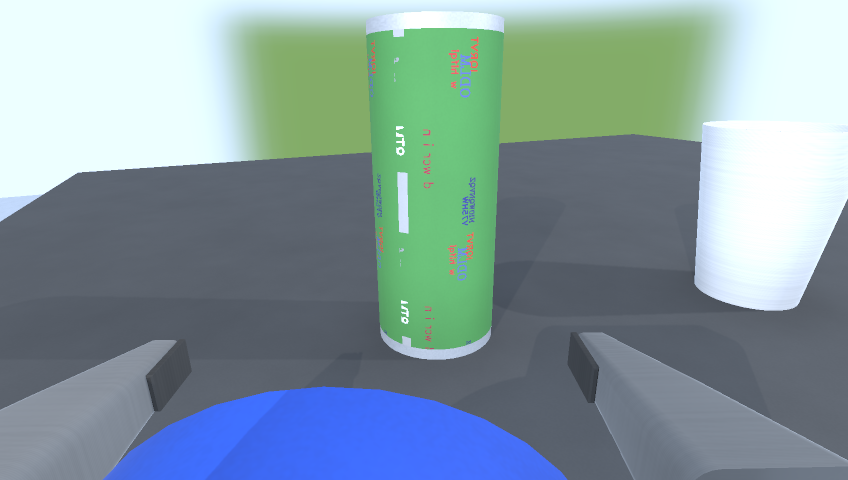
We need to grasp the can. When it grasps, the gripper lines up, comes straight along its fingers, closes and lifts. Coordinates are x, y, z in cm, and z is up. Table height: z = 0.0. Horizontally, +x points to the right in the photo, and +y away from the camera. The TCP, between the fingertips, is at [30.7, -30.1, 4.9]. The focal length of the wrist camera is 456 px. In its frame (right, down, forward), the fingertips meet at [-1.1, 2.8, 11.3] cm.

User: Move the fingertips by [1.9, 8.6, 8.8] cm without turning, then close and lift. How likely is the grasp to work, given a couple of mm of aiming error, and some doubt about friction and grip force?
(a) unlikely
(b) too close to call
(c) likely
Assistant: b
